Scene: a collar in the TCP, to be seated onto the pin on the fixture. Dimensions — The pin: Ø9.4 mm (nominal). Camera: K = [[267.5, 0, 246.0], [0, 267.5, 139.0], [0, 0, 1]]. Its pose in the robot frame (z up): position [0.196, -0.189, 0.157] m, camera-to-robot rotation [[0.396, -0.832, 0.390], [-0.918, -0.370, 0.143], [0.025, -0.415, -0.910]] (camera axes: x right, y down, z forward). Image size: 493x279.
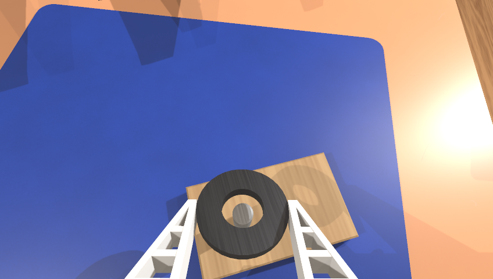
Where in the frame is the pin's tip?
(242, 213)
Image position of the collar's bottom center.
(242, 212)
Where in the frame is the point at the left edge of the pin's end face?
(234, 213)
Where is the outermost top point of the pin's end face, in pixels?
(242, 204)
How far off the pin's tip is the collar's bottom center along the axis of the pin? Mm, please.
Hard to tell from nearly end-on: roughly 9 to 22 mm. A look from the side would help.
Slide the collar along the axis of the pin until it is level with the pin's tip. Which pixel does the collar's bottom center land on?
(242, 217)
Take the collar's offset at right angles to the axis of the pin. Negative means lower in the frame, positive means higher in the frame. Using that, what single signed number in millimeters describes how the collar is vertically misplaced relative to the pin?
-2 mm
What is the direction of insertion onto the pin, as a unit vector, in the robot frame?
[0.00, 0.00, -1.00]
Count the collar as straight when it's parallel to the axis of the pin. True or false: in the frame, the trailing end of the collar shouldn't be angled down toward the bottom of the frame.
False
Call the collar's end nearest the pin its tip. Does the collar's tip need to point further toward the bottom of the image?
No
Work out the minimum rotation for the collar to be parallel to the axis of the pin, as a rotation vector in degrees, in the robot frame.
[5, -16, 0]
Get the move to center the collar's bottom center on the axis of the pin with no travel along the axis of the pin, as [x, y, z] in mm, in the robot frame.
[1.8, 0.4, 0.0]
